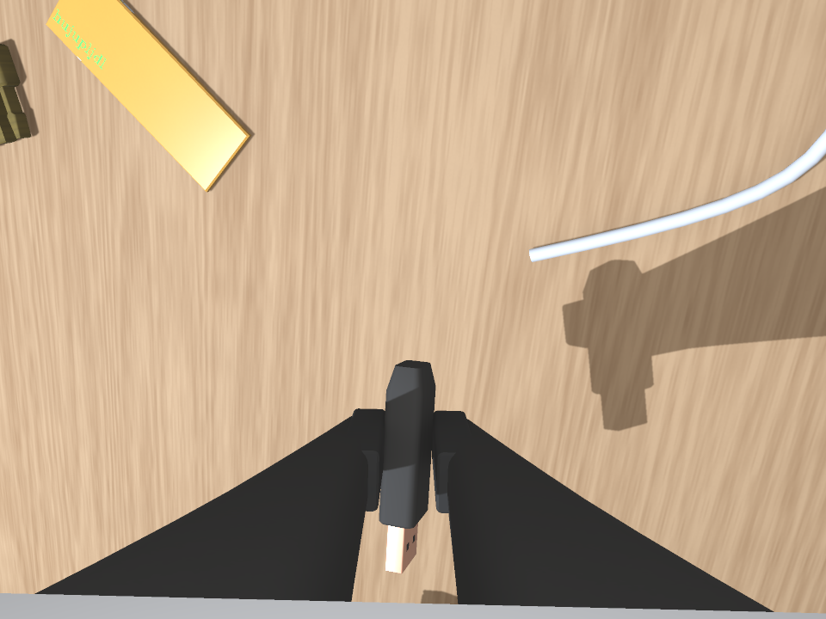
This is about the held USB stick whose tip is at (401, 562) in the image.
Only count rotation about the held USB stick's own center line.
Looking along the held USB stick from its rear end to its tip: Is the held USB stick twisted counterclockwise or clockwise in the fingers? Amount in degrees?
Clockwise, 17°
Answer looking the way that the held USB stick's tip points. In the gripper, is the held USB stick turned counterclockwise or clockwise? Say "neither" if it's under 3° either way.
Clockwise
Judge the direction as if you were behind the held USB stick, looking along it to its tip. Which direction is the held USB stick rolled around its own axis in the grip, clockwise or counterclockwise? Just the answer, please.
Clockwise
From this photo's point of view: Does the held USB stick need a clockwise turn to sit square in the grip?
No
